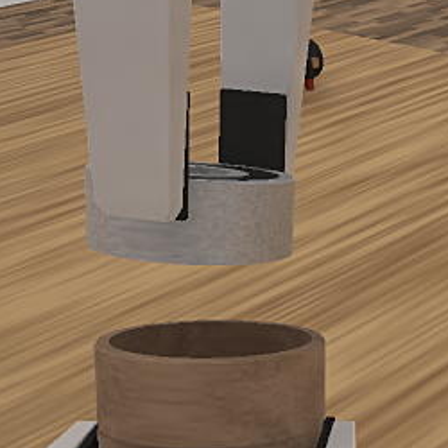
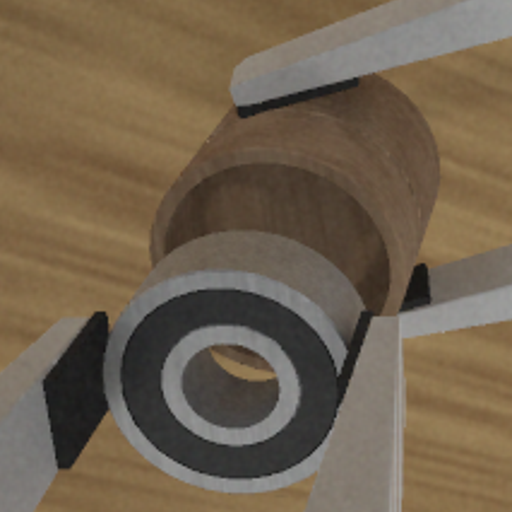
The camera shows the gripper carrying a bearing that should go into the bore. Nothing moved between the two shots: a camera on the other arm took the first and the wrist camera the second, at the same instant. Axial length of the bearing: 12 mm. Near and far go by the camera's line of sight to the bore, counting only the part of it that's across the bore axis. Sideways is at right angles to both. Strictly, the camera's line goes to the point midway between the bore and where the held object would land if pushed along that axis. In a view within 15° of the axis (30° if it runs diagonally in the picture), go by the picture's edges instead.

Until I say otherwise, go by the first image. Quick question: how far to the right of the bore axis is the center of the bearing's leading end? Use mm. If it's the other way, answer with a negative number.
-3
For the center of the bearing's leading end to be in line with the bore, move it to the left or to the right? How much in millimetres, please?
right, 3 mm
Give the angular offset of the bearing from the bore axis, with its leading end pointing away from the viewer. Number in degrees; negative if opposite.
4.0
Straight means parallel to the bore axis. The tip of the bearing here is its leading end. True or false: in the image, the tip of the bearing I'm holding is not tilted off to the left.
False
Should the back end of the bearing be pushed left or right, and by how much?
Left, 2.2°
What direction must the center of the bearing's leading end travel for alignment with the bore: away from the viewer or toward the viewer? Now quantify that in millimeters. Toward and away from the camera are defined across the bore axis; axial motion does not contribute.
toward, 1 mm
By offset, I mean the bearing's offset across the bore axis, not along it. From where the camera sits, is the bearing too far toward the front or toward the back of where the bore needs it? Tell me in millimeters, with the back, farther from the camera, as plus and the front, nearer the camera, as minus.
+1 mm
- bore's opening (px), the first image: [212, 338]
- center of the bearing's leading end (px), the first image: [192, 246]
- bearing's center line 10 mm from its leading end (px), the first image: [193, 180]
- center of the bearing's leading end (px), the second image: [253, 340]
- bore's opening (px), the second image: [277, 266]
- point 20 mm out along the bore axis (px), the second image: [236, 345]
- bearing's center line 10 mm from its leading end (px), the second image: [234, 380]
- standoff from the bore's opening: 14 mm
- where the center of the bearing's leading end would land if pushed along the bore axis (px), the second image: [280, 286]
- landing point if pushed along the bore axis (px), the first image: [194, 336]
